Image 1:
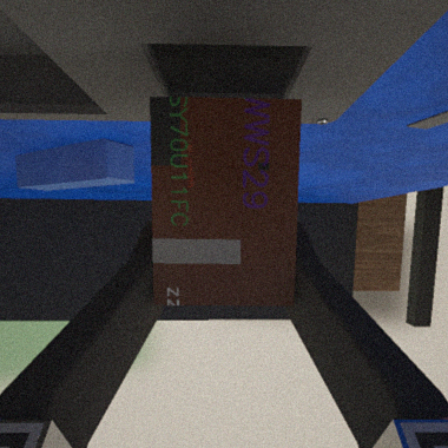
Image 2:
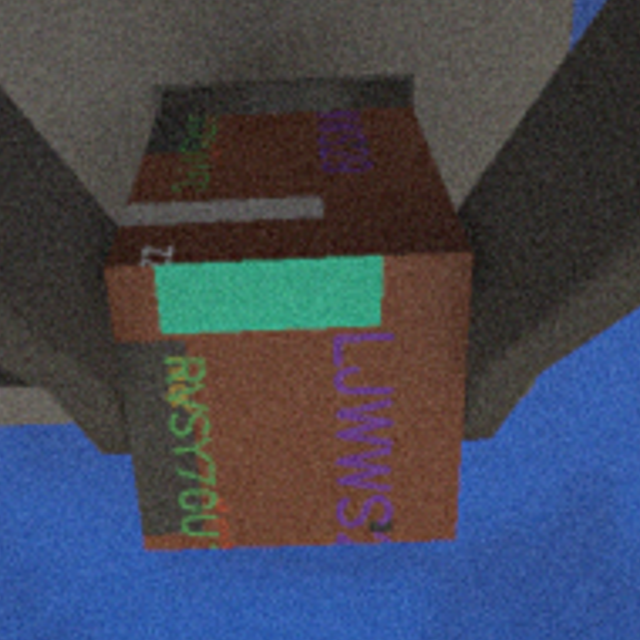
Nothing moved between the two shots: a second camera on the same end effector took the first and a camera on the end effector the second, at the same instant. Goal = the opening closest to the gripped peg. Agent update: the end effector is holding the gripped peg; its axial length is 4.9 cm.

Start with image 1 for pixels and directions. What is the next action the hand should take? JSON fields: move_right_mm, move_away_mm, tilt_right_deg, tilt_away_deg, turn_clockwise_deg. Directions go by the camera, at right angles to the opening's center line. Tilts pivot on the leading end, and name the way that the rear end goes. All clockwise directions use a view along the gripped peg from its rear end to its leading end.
{"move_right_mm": 0.0, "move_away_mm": -0.3, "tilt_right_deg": 0, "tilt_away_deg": 0, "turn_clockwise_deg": 0}
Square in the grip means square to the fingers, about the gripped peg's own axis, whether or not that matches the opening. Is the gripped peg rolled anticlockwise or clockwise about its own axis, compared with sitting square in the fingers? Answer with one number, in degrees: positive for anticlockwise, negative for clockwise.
0
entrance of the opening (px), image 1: (226, 80)
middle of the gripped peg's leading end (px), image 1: (225, 120)
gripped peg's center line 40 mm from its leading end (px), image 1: (224, 263)
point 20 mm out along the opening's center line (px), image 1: (225, 156)
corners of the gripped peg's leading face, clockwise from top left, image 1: (149, 96), (301, 99), (279, 137), (172, 136)
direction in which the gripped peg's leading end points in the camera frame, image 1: [0.01, -0.99, -0.15]
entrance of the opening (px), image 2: (287, 204)
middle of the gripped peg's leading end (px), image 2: (288, 232)
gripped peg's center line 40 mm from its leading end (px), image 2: (292, 371)
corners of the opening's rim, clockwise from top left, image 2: (157, 91), (408, 80), (403, 304), (180, 313)
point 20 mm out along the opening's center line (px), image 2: (289, 257)
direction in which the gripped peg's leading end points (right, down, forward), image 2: [0.00, -0.51, 0.86]
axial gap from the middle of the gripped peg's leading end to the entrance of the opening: 10.3 mm
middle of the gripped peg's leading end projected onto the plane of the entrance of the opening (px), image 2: (287, 206)
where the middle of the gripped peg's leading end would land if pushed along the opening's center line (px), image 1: (226, 81)
